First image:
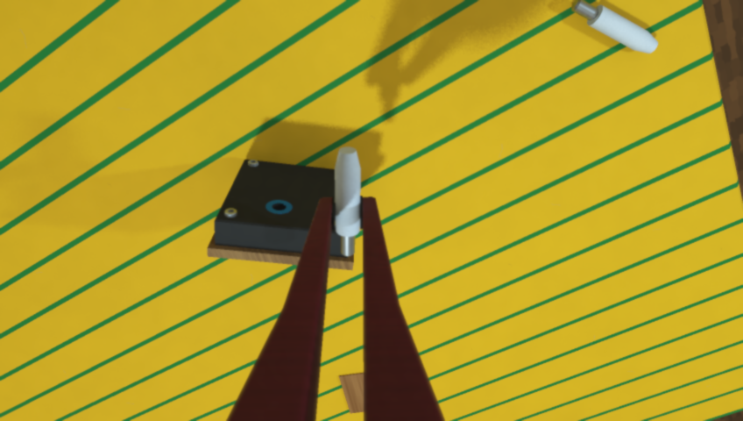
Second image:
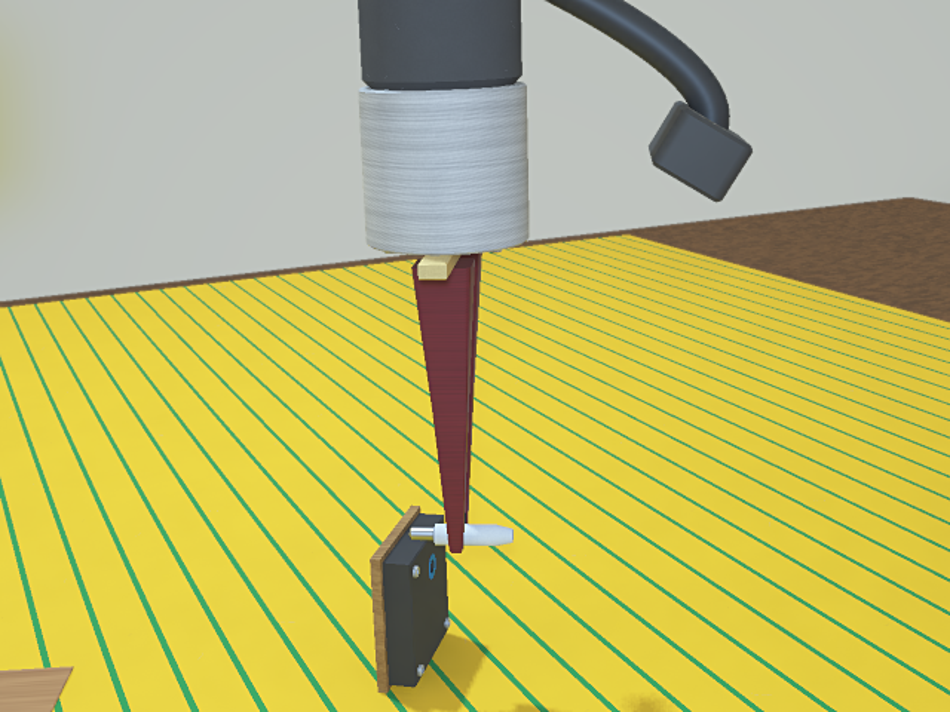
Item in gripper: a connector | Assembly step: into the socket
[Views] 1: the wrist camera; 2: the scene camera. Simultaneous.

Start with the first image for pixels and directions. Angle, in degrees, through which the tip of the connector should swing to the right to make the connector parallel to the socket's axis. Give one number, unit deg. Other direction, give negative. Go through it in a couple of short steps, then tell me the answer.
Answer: Tip at (347, 253)
30 mm back along its center line: (347, 185)
If it were straight, that would be at (357, 186)
The difference has a component of 9.4 px to the left
At about 2.8 px/mm, that's 9.4 / 2.8 = 3.4 mm
Its back end leans asin(3.4 / 30) = 7° that way, so its tip points to the right
So: -7
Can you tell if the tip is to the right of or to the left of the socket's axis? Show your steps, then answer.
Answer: Tip at (347, 253), socket at (279, 206)
Gap along the axis ≈ 0.4 mm
Pushed straight in, it lands at (347, 254)
Its miss has a component of 72.2 px to the right
Scale that way ≈ 2.44 px/mm
Offset = 72.2 / 2.44 = 29.6 mm
So: right
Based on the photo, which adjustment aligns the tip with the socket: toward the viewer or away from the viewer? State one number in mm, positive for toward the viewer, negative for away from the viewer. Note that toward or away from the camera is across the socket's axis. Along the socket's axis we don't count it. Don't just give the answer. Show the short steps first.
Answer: The first image: tip at (347, 253), socket at (279, 206)
The second image: tip at (410, 533), socket at (432, 566)
Let g be the gap along the axis, d the offset away from the first image's camera, and s the offset to the right in the first image
s ≈ 29.7 mm
In the first image it looks -17.0 mm out along the axis: 0.85 g + 0.52 d - 0.04 s = -17.0
In the second image it looks -13.0 mm across the axis (down is positive): 0.88 d + 0.47 s = -13.0
Solving: g = 0.1 mm, d = -30.6 mm
So: -30.6
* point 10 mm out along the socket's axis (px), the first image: (279, 186)
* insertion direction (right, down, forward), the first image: [-0.14, 0.85, 0.52]
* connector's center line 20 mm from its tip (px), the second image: (456, 534)
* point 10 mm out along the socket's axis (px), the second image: (453, 568)
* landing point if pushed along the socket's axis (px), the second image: (409, 533)
